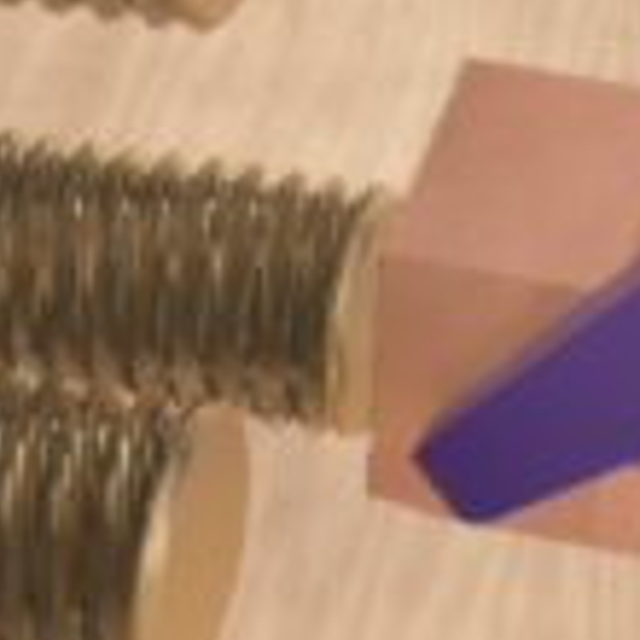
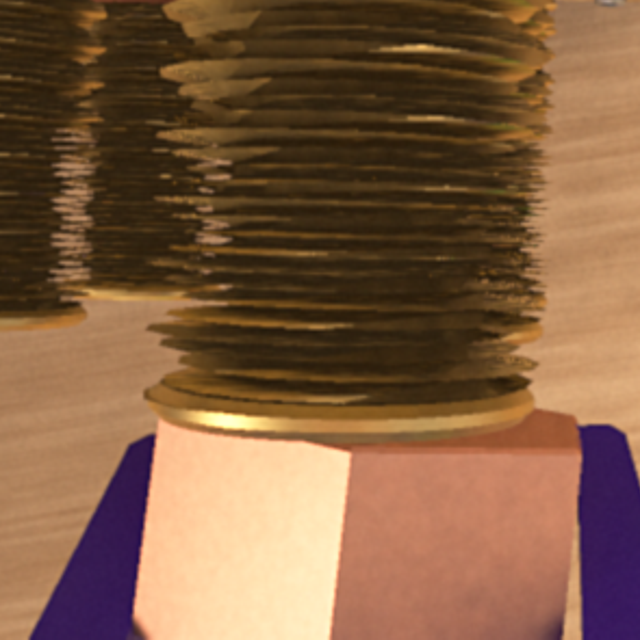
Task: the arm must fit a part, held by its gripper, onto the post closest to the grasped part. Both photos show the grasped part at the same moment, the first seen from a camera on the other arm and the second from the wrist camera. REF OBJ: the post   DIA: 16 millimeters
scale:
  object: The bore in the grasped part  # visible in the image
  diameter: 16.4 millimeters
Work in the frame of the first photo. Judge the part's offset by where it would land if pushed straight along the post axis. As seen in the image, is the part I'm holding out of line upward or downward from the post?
upward
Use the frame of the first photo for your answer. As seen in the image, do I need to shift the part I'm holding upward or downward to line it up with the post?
downward
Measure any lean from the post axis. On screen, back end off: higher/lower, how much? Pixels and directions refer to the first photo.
Lower, 2°
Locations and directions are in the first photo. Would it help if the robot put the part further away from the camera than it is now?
Yes
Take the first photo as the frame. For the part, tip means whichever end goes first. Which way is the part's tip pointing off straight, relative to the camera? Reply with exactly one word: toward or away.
away
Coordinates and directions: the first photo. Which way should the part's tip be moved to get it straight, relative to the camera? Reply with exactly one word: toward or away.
toward
